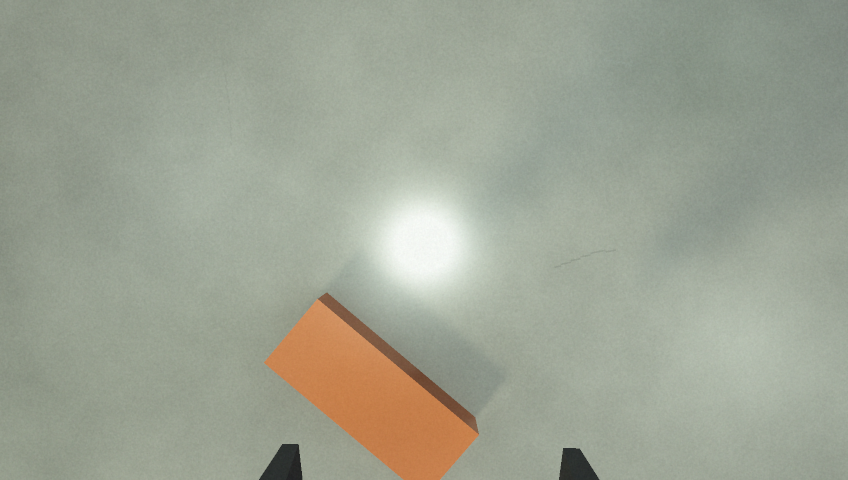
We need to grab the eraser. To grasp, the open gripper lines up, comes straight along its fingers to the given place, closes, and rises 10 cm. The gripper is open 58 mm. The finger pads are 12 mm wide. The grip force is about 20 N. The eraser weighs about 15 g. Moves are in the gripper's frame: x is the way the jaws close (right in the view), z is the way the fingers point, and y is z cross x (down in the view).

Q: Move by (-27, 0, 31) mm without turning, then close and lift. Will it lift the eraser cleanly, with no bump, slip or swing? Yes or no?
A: No
